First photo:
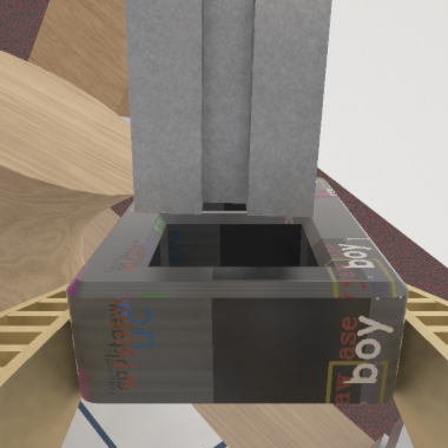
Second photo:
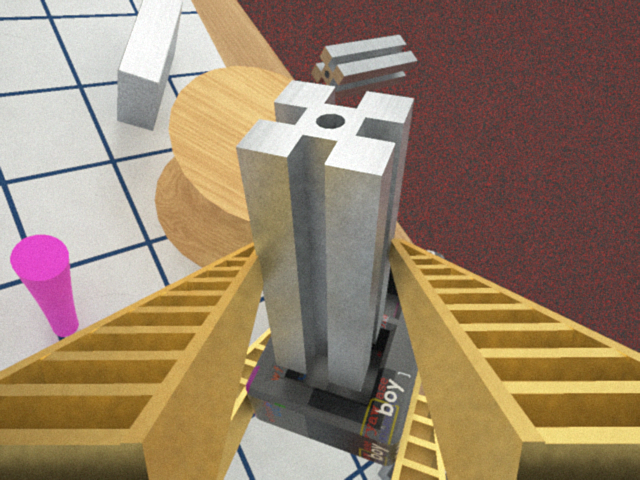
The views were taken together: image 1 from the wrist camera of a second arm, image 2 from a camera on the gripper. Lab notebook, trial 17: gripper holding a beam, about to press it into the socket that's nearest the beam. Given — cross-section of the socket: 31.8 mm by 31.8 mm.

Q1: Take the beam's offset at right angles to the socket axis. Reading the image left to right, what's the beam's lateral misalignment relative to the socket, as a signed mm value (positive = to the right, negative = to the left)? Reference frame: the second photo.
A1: -3 mm
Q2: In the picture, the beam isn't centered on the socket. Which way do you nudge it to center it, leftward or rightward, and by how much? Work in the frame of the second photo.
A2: Rightward, 3 mm
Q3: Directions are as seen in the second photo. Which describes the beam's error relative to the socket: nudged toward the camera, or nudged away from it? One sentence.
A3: It's nudged toward the camera.
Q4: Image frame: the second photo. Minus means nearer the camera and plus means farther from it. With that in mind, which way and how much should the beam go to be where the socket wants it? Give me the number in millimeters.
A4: +2 mm
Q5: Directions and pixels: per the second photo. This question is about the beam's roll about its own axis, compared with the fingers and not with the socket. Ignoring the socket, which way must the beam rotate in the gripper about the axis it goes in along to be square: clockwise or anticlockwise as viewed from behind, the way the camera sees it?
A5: anticlockwise
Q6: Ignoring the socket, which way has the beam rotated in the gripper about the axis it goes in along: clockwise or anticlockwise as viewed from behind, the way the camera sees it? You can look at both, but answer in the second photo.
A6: clockwise
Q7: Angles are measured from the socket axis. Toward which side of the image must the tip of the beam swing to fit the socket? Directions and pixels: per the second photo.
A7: Right
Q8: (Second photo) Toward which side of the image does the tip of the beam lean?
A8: Left
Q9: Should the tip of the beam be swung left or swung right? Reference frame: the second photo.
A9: It should be swung right.
